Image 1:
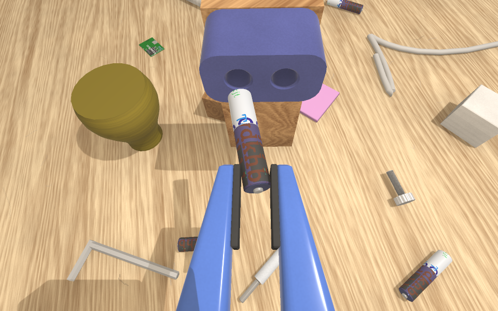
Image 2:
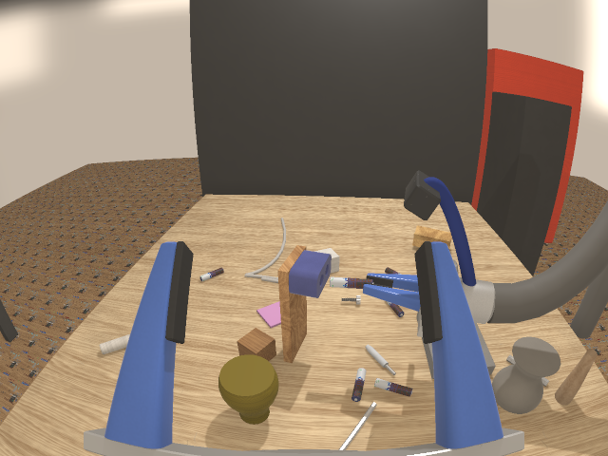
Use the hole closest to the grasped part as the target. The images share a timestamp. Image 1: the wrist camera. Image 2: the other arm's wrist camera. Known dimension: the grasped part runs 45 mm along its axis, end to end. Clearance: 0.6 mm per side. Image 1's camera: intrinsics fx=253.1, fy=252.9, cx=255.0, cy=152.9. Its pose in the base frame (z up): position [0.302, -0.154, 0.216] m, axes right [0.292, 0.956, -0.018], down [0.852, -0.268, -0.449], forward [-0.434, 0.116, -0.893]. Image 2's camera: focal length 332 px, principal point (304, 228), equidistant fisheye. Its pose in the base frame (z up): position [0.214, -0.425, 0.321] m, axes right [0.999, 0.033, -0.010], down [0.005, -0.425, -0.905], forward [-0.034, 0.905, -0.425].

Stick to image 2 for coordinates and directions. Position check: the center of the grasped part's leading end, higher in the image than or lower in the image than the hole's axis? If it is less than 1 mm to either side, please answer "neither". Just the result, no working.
neither
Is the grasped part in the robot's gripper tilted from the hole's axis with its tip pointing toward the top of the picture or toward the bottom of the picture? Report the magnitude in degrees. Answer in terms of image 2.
down, 6°
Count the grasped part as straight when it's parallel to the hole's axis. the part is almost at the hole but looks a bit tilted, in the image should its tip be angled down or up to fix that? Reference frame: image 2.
its tip should be angled up.
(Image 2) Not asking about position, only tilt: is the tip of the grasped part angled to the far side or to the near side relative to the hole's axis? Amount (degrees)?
near side, 9°
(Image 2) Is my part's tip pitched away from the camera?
No.
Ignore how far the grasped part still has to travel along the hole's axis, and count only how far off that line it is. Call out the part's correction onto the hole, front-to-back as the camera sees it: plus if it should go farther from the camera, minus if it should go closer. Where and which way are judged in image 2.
-1.0 mm
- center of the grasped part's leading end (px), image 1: (239, 96)
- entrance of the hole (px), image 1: (238, 80)
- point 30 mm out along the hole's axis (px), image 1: (236, 136)
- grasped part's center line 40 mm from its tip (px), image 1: (255, 178)
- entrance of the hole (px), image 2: (321, 280)
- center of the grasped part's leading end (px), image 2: (329, 281)
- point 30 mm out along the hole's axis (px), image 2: (349, 285)
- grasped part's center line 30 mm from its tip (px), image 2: (358, 283)
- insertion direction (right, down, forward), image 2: [-0.95, -0.13, 0.30]
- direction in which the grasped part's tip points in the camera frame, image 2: [-0.99, -0.05, 0.14]
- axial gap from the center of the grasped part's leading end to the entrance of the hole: 8.8 mm
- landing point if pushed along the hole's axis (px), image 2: (321, 280)
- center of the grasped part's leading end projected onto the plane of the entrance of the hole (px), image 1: (240, 81)
